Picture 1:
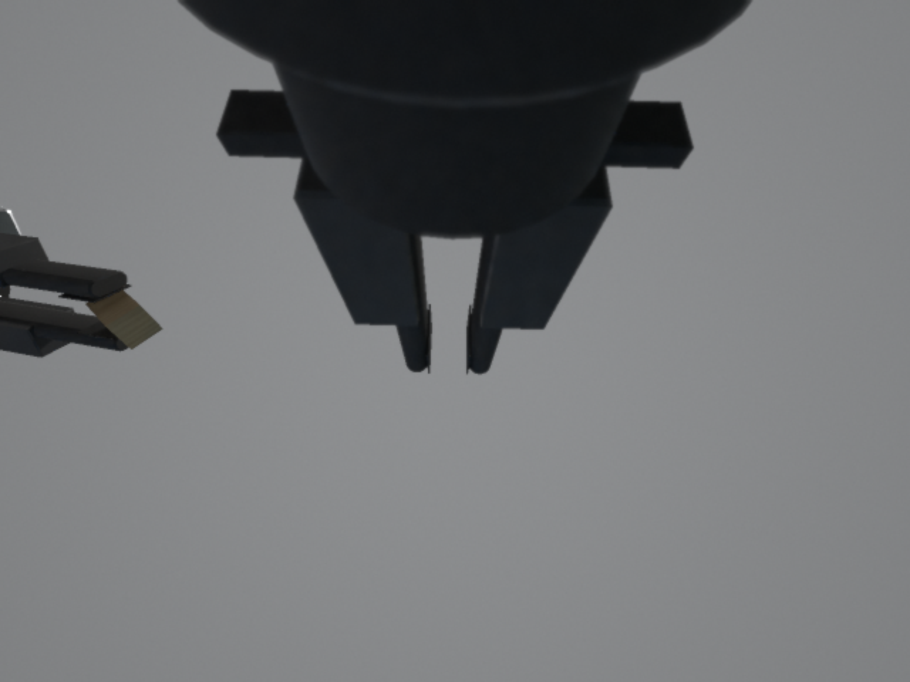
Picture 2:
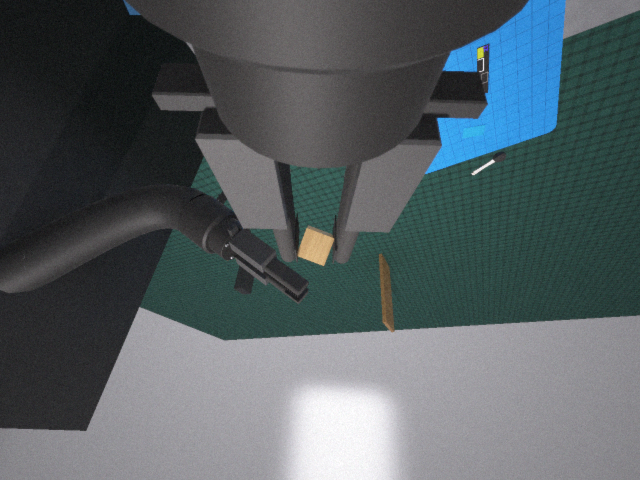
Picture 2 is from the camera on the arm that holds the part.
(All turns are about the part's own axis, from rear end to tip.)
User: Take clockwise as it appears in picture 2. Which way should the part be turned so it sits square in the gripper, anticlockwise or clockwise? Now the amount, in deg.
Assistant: anticlockwise, 19 deg

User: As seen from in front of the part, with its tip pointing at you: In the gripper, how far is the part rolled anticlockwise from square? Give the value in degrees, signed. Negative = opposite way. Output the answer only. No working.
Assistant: +19

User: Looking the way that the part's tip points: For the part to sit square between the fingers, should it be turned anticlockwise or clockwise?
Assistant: anticlockwise
